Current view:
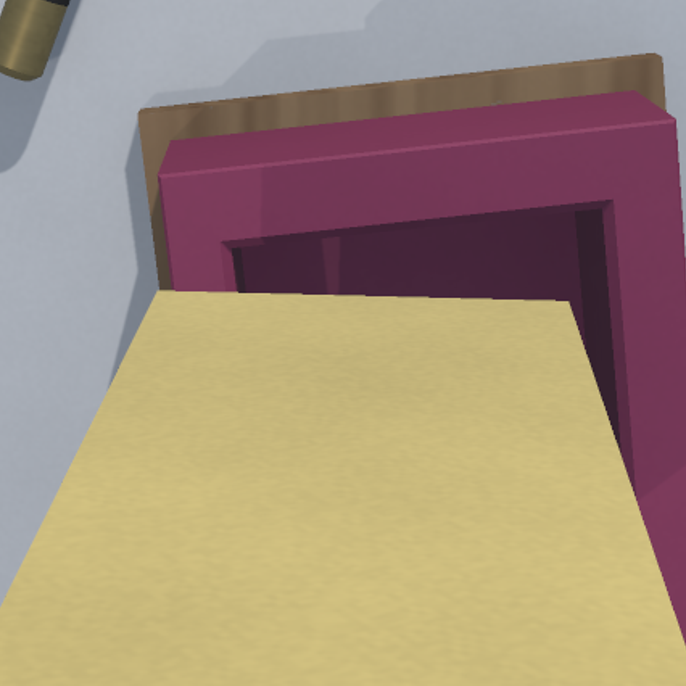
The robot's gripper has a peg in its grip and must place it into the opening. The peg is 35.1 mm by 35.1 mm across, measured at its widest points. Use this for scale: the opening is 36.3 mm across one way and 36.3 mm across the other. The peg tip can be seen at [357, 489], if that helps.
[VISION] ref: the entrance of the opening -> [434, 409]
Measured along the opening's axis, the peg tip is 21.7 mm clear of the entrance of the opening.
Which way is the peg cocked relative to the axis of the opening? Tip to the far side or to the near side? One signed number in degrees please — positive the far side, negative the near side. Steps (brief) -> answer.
Tip at [357, 489]
30 mm back along its center line: [348, 640]
If it were straight, that would be at [374, 631]
The difference has a component of 4.2 px to the far side
At about 13.08 px/mm, that's 4.2 / 13.08 = 0.3 mm
Its rear end leans asin(0.3 / 30) = 1° that way, so its tip points to the near side
Final answer: -1
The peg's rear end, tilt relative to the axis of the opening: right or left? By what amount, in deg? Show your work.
Tip at [357, 489]
30 mm back along its center line: [348, 640]
If it were straight, that would be at [374, 631]
The difference has a component of 26.6 px left
At about 13.96 px/mm, that's 26.6 / 13.96 = 1.9 mm
Its rear end leans asin(1.9 / 30) = 4° that way, so its tip points right
Final answer: 4 degrees left
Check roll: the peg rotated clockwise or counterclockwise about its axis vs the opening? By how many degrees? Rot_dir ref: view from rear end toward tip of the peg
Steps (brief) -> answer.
Across its tip, its midline runs from [158, 483] to [559, 496]
Matched to the opening, that would run from [159, 505] to [559, 473]
So it's rolled about 7° clockwise
Final answer: 7 degrees clockwise
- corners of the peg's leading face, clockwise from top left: [157, 290], [568, 301], [551, 681], [159, 667]
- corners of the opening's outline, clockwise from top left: [231, 250], [604, 210], [631, 562], [272, 599]
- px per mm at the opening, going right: 10.1
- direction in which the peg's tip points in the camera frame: [0.06, -0.22, 0.97]
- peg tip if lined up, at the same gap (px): [454, 483]
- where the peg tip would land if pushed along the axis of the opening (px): [349, 415]
